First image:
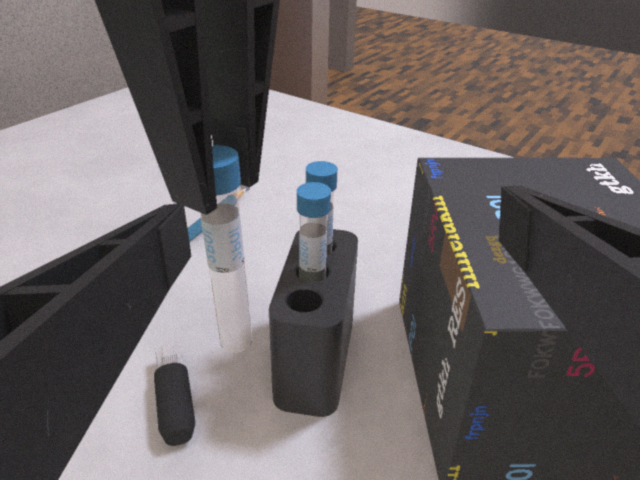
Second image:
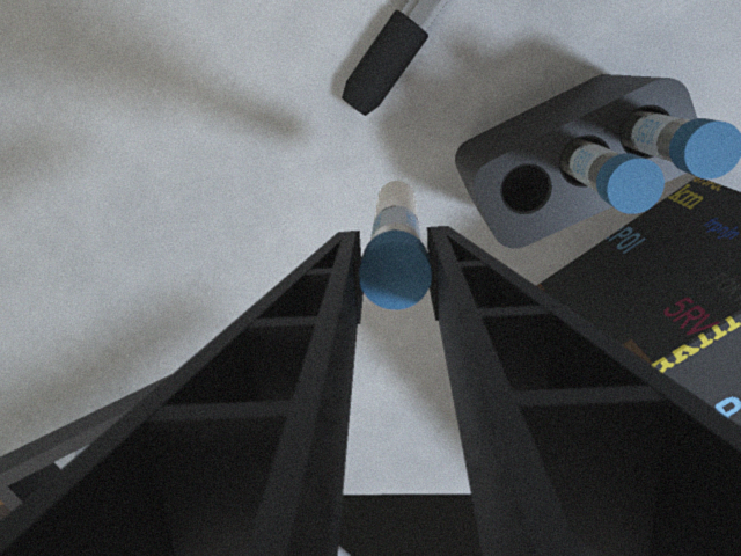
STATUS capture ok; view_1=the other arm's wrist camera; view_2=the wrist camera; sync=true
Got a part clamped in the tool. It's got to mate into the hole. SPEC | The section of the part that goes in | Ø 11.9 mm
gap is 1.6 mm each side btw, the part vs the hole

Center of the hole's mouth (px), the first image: (304, 299)
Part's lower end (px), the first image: (236, 341)
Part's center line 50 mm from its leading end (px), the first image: (221, 227)
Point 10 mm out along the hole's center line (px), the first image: (304, 280)
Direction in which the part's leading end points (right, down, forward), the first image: [0.00, 0.81, 0.58]
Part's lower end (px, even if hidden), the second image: (396, 198)
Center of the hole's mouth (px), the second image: (526, 189)
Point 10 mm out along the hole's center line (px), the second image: (533, 195)
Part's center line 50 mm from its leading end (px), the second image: (395, 242)
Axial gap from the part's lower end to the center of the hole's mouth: 9 mm
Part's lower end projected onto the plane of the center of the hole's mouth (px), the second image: (396, 192)
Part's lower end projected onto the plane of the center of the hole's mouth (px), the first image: (238, 359)

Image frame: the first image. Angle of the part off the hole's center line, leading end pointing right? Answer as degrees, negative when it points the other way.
+1.2

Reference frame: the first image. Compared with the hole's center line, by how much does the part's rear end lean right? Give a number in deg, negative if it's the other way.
-1.2

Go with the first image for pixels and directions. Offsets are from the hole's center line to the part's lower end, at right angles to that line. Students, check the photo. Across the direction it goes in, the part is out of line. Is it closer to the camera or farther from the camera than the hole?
Closer

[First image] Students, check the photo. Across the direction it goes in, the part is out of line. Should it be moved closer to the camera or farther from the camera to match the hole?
Farther

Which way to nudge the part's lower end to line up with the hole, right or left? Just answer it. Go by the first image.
Right
